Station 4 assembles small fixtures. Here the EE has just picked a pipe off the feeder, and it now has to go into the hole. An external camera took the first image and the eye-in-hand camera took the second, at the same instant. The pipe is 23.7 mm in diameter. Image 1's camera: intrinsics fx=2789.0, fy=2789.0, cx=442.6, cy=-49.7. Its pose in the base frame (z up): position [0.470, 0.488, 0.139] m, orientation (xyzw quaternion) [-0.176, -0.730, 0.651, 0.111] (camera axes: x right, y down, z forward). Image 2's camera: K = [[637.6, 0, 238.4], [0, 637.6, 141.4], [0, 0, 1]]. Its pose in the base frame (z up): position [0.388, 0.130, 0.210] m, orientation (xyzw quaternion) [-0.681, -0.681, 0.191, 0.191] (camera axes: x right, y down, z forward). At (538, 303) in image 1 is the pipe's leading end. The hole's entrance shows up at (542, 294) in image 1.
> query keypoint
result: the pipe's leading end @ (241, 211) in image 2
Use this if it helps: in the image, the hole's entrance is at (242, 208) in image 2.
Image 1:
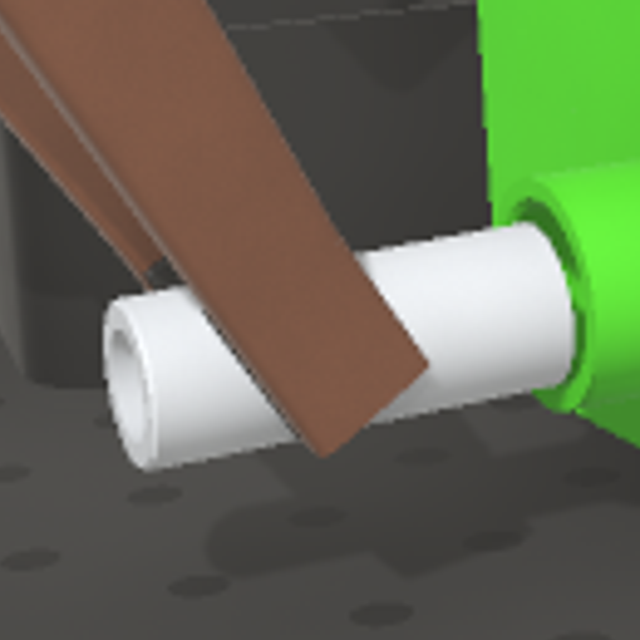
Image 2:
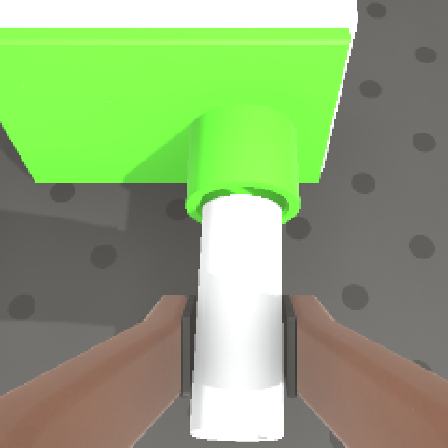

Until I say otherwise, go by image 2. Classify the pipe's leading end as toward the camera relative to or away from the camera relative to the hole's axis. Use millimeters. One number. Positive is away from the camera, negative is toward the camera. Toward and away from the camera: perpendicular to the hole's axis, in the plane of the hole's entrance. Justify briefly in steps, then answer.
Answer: Image 2: leading end at (241, 211), hole at (242, 208)
Image 1: leading end at (538, 303), hole at (542, 294)
Let g be the gap along the axis, d the offset away from image 2's camera, and s the offset to the right in image 2
s ≈ -0.2 mm
In image 2 it looks 1.1 mm out along the axis: 0.9 g + 0.43 d = 1.1
In image 1 it looks 1.2 mm across the axis (down is positive): 0.96 d + 0.27 s = 1.2
Solving: g = 0.6 mm, d = 1.3 mm
Final answer: 1.3
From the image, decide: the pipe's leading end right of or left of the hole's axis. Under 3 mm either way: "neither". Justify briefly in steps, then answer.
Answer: Leading end at (241, 211), hole at (242, 208)
Gap along the axis ≈ 0.6 mm
Pushed straight in, it lands at (241, 210)
Its miss has a component of 0.7 px left
Scale that way ≈ 3.33 px/mm
Offset = 0.7 / 3.33 = 0.2 mm
Final answer: neither
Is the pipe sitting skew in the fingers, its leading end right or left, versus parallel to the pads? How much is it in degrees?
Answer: 1 degree right
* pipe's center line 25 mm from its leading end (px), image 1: (377, 335)
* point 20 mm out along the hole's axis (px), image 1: (415, 317)
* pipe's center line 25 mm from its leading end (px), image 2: (240, 293)
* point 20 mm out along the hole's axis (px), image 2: (242, 272)
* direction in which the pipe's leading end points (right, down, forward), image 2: [0.02, -0.87, 0.50]
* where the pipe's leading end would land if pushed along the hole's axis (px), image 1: (542, 303)
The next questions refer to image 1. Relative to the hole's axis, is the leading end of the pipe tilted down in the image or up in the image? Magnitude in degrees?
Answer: 1 degree up
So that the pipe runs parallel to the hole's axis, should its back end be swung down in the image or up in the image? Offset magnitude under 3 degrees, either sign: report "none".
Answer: none
